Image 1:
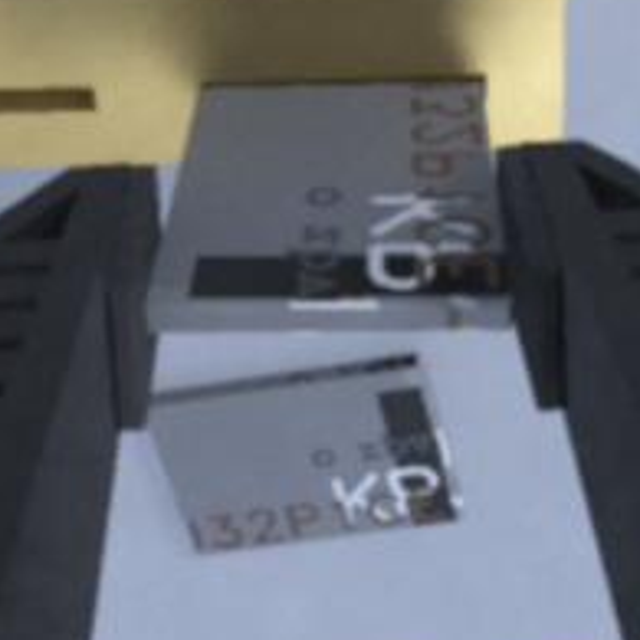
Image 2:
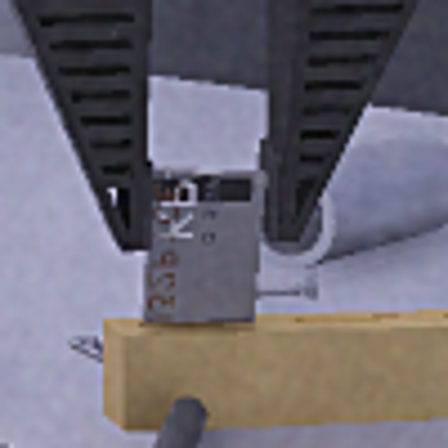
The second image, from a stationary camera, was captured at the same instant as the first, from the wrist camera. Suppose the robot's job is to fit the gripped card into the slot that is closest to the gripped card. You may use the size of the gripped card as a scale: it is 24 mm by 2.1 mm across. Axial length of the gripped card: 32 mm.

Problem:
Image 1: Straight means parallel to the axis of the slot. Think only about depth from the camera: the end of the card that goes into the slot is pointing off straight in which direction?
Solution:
Away from the camera
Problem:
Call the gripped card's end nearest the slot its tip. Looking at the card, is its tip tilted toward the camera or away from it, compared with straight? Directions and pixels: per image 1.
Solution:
away
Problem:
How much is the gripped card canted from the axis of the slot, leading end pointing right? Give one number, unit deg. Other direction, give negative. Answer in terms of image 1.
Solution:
1.5
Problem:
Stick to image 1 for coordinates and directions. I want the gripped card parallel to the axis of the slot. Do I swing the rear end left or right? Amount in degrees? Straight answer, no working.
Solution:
Right, 1.5°
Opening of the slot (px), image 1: (343, 91)
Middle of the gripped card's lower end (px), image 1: (340, 95)
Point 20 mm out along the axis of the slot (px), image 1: (343, 254)
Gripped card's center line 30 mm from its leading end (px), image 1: (327, 302)
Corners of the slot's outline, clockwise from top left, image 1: (198, 83), (487, 74), (488, 99), (201, 107)
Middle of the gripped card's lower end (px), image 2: (198, 320)
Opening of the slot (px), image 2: (197, 323)
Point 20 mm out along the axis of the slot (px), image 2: (197, 226)
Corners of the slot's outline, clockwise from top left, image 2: (138, 323), (251, 320), (255, 322), (141, 325)
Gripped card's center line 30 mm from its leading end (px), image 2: (208, 180)
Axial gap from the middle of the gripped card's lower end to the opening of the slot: 0.001 m
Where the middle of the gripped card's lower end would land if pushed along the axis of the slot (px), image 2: (198, 323)
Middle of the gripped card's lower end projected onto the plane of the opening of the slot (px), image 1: (340, 91)
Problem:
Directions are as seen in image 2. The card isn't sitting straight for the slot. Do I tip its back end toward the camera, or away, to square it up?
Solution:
Away
